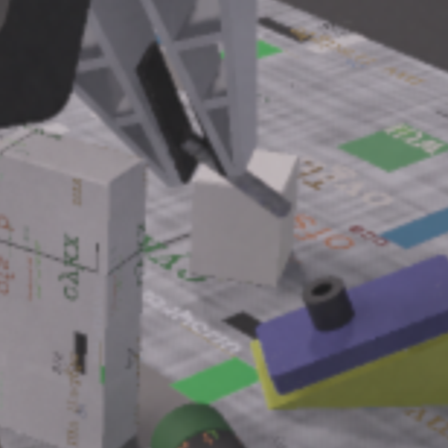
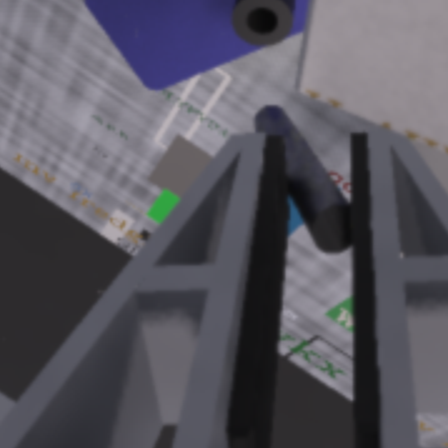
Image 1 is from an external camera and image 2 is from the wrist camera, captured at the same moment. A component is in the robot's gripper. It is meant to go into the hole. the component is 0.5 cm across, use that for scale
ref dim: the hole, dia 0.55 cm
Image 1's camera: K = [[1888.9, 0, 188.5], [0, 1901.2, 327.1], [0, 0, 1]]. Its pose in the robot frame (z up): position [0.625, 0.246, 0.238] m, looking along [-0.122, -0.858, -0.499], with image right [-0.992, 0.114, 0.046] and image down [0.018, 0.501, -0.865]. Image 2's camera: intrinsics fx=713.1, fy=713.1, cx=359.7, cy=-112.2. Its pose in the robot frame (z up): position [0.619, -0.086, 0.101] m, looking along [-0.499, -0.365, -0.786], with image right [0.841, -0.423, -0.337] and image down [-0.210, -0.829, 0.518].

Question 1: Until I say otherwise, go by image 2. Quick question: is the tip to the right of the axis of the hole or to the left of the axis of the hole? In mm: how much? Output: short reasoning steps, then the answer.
Tip at (270, 121), hole at (262, 21)
Gap along the axis ≈ 21.6 mm
Pushed straight in, it lands at (282, 35)
Its miss has a component of 21.8 px to the right
Scale that way ≈ 5.82 px/mm
Offset = 21.8 / 5.82 = 3.7 mm
Answer: right, 3.7 mm

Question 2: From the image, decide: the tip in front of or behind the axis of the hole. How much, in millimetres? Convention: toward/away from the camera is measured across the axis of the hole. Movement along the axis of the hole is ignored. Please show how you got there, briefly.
Image 2: tip at (270, 121), hole at (262, 21)
Image 1: tip at (283, 209), hole at (322, 289)
Let g be the gap along the axis, d the offset away from image 2's camera, and s the offset to the right in image 2
s ≈ 3.7 mm
In image 2 it looks 14.0 mm out along the axis: 0.56 g + 0.83 d - 0.02 s = 14.0
In image 1 it looks 20.7 mm out along the axis: 0.86 g + 0.41 d + 0.3 s = 20.7
Solving: g = 21.7 mm, d = 2.3 mm
Answer: behind, 2.3 mm

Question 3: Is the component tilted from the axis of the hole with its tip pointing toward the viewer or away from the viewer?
away
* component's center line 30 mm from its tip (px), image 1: (197, 146)
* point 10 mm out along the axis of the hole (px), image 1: (309, 255)
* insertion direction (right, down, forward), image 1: [0.35, 0.79, 0.51]
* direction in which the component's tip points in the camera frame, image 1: [0.67, 0.43, 0.60]
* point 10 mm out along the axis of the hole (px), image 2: (255, 56)
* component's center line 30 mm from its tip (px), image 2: (324, 209)
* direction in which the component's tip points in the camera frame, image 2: [-0.31, 0.00, 0.95]
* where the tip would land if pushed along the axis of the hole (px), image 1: (312, 283)

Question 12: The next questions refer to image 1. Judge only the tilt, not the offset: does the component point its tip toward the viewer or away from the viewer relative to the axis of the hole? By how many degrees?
away, 14°

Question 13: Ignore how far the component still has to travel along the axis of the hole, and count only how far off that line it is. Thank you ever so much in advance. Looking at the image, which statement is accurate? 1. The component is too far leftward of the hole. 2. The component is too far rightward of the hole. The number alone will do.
1

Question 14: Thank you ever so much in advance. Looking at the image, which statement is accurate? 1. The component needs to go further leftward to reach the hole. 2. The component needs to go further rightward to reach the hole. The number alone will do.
2
